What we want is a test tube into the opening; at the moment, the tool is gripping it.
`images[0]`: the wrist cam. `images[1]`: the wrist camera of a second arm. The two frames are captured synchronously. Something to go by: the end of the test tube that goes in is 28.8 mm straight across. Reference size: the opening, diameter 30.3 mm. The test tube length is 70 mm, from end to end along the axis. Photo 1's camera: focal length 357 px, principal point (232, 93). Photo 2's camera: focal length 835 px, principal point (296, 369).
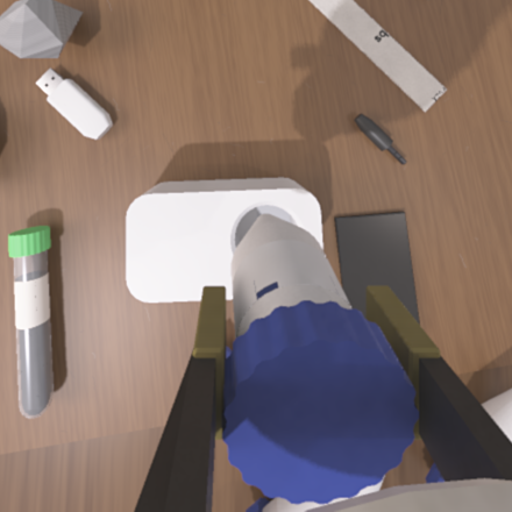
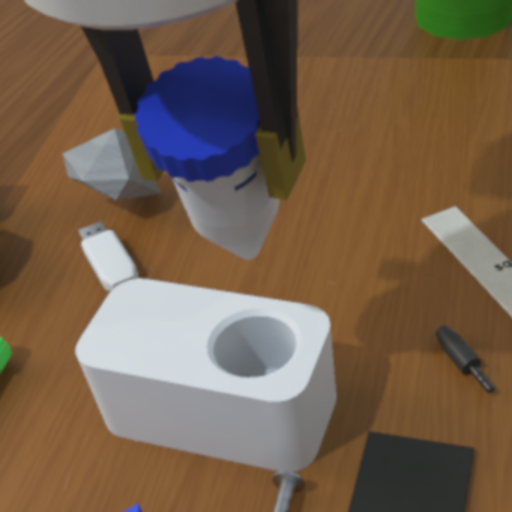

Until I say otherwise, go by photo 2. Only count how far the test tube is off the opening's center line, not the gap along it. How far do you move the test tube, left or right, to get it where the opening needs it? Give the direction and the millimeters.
4.0 mm left
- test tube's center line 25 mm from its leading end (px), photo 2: (234, 207)
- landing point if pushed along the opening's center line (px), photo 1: (259, 206)
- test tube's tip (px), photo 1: (266, 222)
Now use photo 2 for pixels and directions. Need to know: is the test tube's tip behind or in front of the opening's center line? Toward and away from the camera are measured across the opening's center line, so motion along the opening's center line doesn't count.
behind
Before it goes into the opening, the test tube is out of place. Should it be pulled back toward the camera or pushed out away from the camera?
Pulled back
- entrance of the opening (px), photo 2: (254, 341)
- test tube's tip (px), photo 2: (249, 250)
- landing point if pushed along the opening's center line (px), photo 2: (259, 311)
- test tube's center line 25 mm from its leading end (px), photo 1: (277, 264)
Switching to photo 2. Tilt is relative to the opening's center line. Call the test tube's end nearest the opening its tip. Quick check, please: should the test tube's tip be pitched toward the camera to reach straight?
Yes
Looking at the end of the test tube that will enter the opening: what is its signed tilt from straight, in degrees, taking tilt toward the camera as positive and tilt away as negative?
-15°
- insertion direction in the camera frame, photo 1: [0.00, 0.11, 0.99]
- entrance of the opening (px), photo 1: (268, 240)
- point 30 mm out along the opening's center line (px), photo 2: (242, 279)
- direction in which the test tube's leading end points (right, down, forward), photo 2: [0.14, 0.42, 0.90]
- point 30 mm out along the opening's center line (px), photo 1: (276, 264)
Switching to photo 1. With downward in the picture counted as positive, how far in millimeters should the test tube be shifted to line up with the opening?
+14.9 mm
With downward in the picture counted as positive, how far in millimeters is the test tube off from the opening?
-14.9 mm
